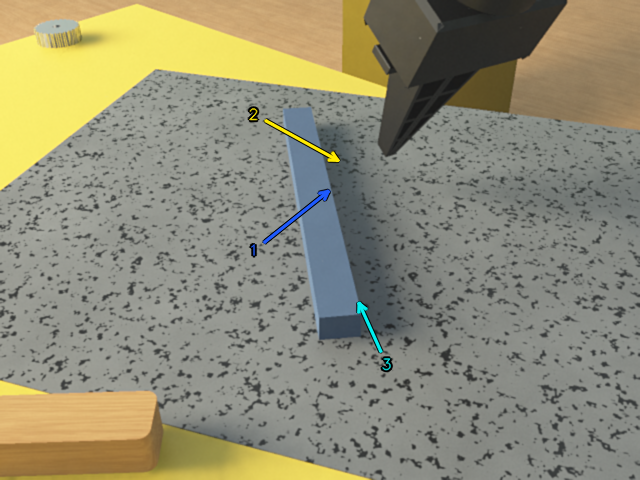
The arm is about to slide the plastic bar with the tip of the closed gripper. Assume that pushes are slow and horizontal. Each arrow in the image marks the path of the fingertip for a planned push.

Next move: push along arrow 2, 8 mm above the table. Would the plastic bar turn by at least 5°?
Yes
